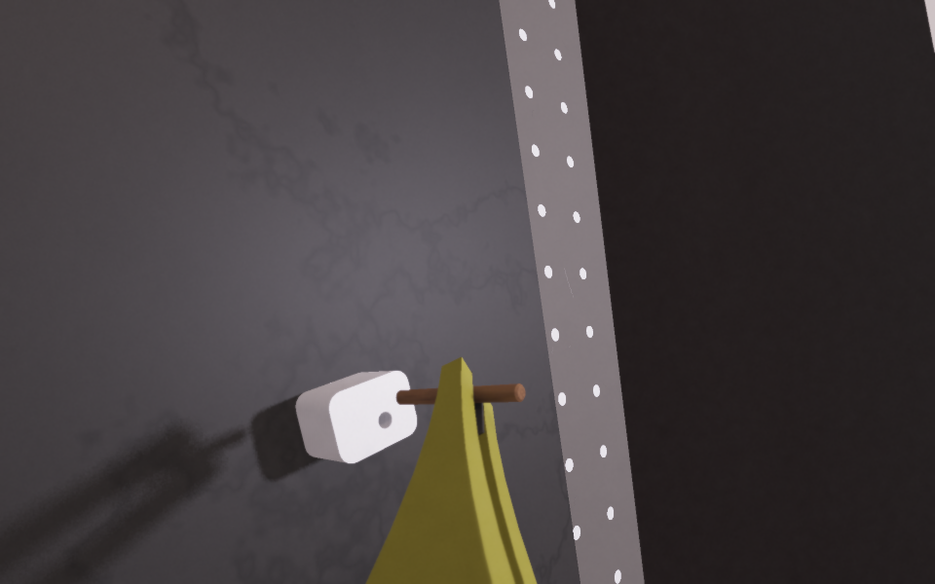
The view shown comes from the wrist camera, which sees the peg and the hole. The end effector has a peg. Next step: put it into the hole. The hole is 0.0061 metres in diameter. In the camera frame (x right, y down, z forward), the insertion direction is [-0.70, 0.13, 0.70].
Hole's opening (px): (385, 420)
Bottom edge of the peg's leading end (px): (399, 403)
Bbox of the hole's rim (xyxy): [378, 411, 392, 428]
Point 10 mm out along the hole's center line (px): (401, 421)
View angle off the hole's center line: 36°
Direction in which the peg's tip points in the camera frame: [-0.76, 0.16, 0.63]
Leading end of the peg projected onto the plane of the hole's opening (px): (361, 397)
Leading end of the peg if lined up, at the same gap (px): (425, 422)

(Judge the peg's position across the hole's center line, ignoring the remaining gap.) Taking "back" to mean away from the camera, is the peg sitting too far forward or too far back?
too far forward

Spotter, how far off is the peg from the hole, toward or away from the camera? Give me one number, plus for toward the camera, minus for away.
+11.4 mm

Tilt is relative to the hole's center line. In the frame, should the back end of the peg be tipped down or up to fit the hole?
down

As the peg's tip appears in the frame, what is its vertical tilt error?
Tip tilted down

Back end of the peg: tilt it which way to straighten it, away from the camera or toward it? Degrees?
Toward the camera, 5°

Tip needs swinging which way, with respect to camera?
Away from the camera.
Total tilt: 5°
